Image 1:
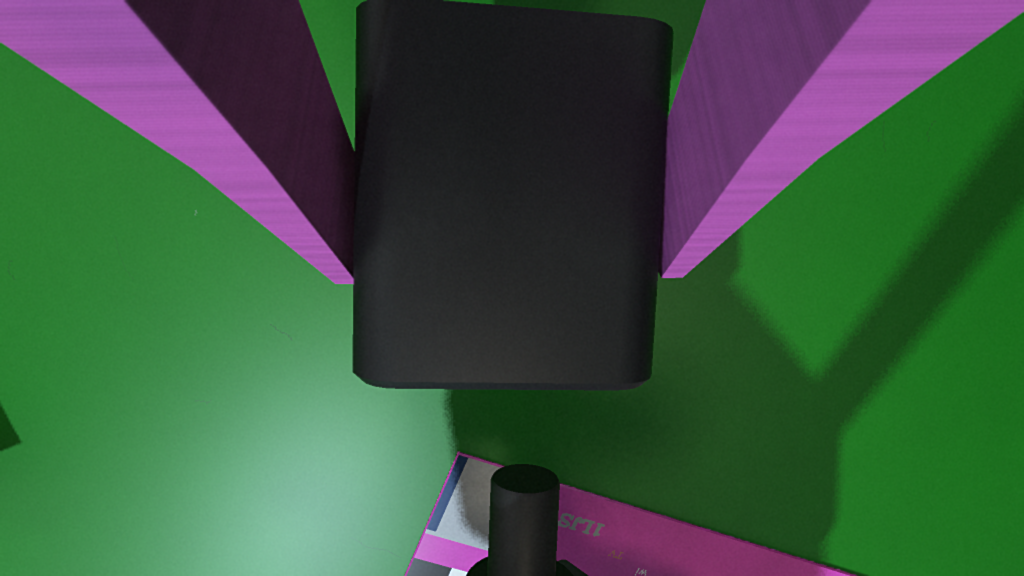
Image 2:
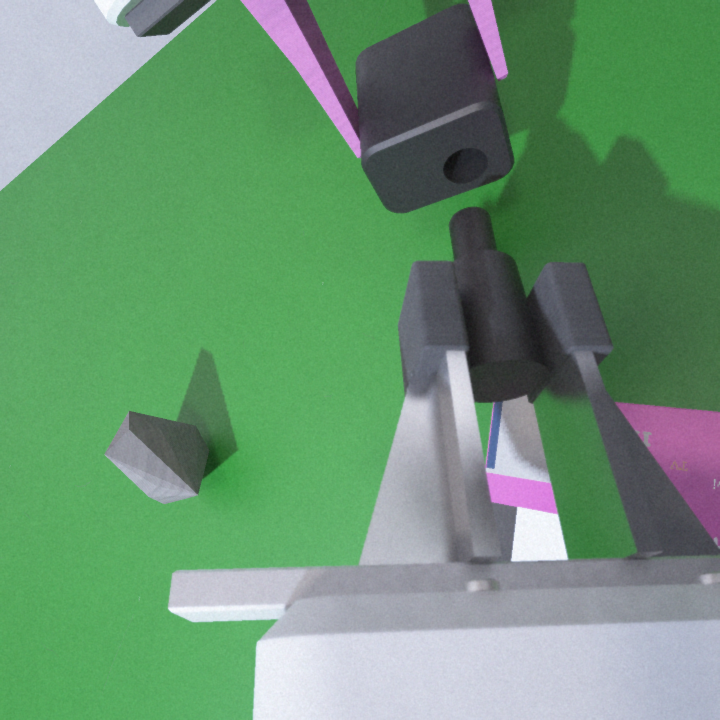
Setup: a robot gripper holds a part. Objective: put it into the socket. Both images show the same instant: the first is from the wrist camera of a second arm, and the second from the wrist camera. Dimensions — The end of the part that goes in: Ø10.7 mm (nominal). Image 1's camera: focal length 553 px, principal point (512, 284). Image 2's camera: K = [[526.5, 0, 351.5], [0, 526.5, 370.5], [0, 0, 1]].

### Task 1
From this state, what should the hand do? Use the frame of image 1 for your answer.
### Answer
Move the part 2 mm right. Then push it straight in.
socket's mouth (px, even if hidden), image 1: (542, 360)
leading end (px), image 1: (525, 477)
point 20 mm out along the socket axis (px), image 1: (536, 487)
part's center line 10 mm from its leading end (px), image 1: (522, 539)
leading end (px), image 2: (469, 221)
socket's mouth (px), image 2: (465, 166)
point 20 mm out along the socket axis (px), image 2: (475, 221)
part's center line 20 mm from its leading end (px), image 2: (480, 283)
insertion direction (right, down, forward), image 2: [-0.03, -0.88, 0.47]
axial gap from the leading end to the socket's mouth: 19 mm
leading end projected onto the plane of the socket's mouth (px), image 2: (459, 170)
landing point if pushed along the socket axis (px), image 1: (530, 359)
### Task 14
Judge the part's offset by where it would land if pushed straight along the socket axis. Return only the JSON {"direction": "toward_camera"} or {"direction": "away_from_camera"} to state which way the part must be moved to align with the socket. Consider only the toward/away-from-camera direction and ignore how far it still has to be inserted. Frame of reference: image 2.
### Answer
{"direction": "toward_camera"}
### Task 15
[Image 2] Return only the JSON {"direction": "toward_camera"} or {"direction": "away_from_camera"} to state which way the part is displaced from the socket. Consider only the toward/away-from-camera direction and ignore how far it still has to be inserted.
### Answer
{"direction": "away_from_camera"}
